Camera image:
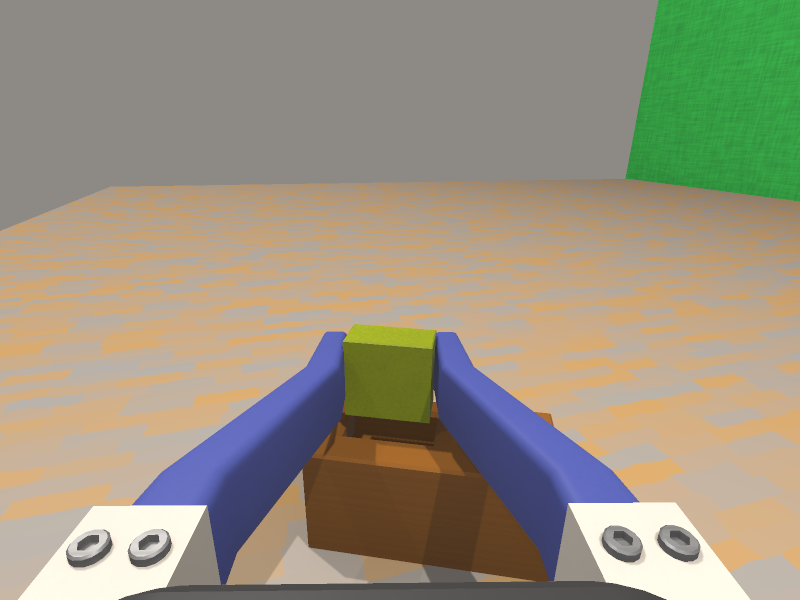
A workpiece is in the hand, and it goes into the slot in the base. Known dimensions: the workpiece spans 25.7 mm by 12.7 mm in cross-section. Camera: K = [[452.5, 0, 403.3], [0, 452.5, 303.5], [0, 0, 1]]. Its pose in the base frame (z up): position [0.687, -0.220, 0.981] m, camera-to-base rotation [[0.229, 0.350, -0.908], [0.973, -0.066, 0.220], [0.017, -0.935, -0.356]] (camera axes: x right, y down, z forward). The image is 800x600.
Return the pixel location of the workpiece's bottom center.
(390, 408)
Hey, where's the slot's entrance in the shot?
(391, 423)
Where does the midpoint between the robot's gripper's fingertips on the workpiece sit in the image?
(390, 358)
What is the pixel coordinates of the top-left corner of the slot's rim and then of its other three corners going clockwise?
(354, 405), (437, 414), (433, 443), (341, 433)
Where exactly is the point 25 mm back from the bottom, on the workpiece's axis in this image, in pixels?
(390, 335)
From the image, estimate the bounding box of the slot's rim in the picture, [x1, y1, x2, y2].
[341, 405, 437, 443]
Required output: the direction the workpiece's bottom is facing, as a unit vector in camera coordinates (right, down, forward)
[-0.02, 0.94, 0.35]
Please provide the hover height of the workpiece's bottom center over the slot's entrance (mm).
4.2 mm
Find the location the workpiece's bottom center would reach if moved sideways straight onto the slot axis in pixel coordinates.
(391, 412)
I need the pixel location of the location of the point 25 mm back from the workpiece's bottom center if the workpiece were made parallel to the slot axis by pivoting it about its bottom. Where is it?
(390, 335)
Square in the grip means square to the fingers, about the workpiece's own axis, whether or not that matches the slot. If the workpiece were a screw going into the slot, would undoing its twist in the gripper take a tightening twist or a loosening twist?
It would take a loosening twist of 10 degrees.
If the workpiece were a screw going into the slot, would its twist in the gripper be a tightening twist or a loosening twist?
It would be a tightening twist of 10 degrees.
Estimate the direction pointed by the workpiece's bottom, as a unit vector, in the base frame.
[0.01, 0.00, -1.00]
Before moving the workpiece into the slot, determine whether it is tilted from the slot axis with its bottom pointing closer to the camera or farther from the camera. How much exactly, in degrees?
0°
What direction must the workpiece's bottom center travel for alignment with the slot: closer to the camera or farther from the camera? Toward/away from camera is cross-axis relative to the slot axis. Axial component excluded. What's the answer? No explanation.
closer
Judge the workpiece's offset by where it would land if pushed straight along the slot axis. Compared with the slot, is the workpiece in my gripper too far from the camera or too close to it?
It's too far from the camera.
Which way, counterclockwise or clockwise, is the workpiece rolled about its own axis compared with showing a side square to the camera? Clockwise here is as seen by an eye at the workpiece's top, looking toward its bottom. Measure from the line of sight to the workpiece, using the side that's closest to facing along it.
clockwise
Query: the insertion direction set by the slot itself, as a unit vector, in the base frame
[0.00, 0.00, -1.00]
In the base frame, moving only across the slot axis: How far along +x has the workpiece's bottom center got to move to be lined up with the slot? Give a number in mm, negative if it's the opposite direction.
+2.1
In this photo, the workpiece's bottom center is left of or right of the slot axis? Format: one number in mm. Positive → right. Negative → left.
-0.3
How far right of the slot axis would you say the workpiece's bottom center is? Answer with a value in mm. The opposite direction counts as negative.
-0.3
